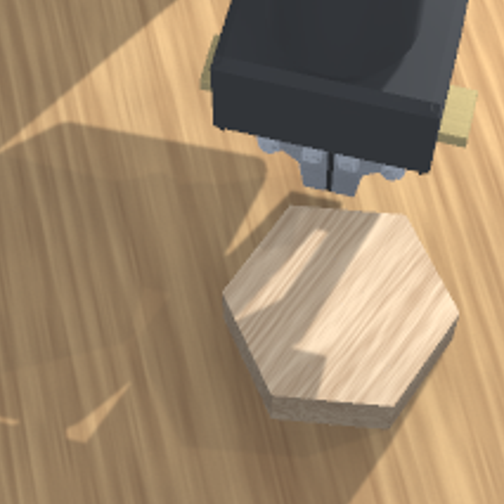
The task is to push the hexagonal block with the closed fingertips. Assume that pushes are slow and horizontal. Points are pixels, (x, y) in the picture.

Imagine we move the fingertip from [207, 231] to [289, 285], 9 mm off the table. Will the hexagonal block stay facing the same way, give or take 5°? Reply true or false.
true
